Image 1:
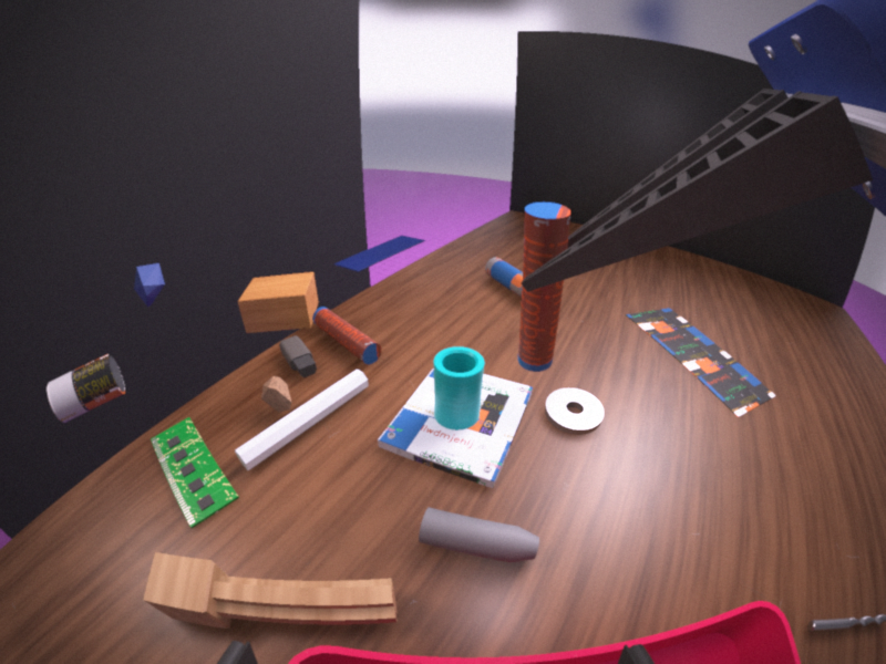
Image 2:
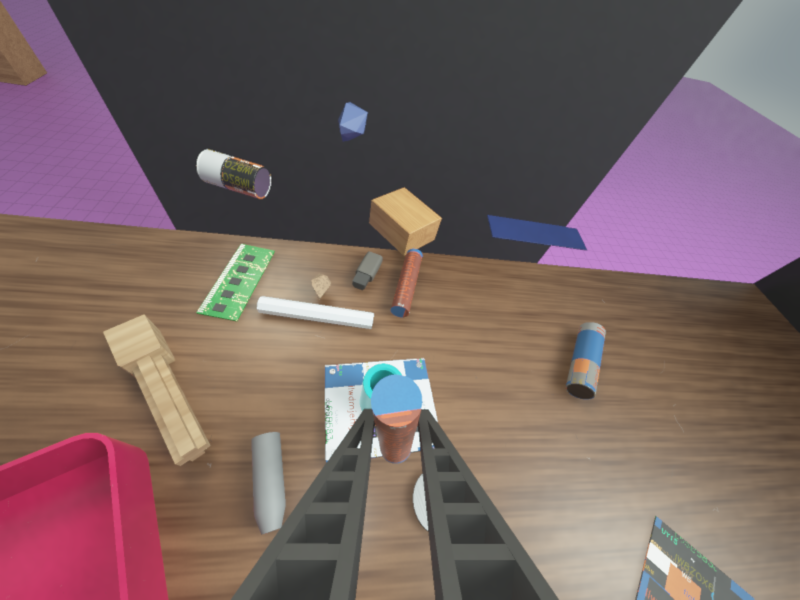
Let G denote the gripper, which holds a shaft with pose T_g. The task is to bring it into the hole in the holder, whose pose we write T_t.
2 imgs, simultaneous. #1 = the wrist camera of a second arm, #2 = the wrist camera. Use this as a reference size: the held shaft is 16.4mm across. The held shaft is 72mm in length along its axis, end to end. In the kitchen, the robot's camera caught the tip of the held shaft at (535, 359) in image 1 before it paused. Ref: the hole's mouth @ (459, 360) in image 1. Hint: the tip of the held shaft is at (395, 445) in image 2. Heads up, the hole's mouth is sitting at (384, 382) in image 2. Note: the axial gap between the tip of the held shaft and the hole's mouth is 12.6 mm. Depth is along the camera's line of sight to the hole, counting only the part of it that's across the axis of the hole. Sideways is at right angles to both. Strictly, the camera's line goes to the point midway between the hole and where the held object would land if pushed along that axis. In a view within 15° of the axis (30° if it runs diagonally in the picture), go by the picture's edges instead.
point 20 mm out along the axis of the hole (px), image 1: (460, 327)
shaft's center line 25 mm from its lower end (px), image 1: (539, 316)
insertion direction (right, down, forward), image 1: [-0.01, 0.84, 0.54]
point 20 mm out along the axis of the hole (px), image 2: (388, 369)
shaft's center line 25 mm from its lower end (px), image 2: (395, 434)
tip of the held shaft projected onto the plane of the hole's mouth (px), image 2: (392, 450)
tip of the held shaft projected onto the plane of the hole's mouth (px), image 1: (531, 380)
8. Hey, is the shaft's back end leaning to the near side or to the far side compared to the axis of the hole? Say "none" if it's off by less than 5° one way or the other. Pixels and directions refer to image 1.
near side
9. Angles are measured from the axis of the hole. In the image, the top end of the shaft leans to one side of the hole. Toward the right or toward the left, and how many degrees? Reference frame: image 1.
Toward the left, 4°
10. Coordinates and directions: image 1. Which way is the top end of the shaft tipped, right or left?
It's tipped left.
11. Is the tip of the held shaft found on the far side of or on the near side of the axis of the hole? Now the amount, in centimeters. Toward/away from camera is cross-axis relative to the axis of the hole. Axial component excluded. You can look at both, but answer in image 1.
0.93 cm to the near side
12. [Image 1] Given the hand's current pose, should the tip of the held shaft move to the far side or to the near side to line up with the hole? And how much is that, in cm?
0.93 cm to the far side
